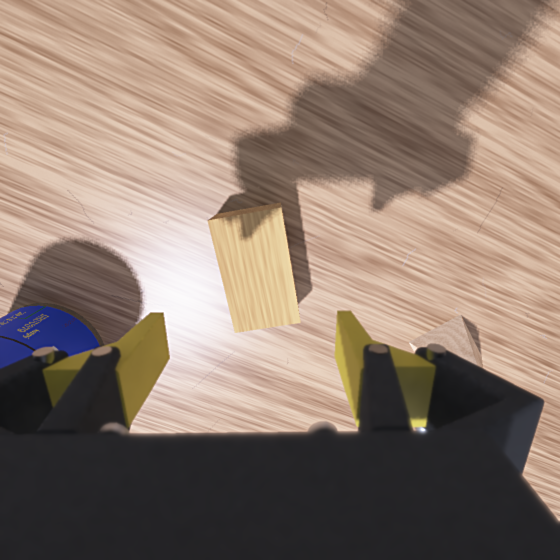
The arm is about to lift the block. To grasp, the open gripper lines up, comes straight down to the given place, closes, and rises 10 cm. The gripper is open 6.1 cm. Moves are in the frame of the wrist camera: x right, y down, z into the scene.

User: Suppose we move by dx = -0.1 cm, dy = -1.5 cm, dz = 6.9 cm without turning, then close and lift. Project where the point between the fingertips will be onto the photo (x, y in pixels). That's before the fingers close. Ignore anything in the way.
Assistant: [260, 288]

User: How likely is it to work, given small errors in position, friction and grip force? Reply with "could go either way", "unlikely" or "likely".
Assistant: unlikely

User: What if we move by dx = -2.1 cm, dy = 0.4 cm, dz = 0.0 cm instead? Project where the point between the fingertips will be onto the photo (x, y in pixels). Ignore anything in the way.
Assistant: [194, 346]

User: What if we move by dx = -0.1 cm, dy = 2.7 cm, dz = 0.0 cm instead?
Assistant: [247, 409]
